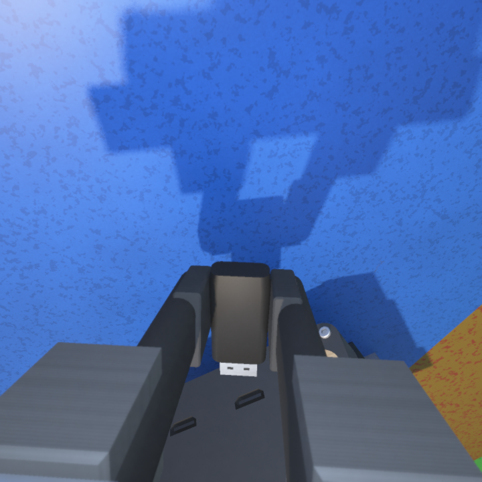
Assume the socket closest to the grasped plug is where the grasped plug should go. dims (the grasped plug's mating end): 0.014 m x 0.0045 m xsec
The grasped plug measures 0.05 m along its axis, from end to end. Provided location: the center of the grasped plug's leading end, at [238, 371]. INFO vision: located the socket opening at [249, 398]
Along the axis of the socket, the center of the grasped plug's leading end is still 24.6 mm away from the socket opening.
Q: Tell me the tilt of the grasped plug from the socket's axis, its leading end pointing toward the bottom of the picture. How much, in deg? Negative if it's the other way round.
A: 31
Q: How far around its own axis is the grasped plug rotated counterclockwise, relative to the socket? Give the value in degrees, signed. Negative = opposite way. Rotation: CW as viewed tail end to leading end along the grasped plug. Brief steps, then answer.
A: Across its leading end, its midline runs from [220, 370] to [256, 372]
Matched to the socket, that would run from [220, 372] to [256, 369]
So it's rolled about 10° clockwise
=> -10
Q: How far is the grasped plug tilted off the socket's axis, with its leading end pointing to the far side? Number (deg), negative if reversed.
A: 15
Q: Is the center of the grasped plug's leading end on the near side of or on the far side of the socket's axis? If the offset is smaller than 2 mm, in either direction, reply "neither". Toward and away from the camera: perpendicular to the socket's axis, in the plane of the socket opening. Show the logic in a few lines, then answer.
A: Leading end at [238, 371], socket at [249, 398]
Gap along the axis ≈ 24.6 mm
Pushed straight in, it lands at [266, 391]
Its miss has a component of 11.8 px to the near side
Scale that way ≈ 2.01 px/mm
Offset = 11.8 / 2.01 = 5.9 mm
=> Near side
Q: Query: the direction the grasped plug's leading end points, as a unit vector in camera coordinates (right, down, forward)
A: [-0.01, 0.84, 0.55]
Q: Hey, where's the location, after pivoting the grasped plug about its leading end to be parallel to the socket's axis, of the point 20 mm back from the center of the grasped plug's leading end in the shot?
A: [210, 351]
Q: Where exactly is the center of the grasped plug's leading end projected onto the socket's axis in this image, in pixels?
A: [219, 379]
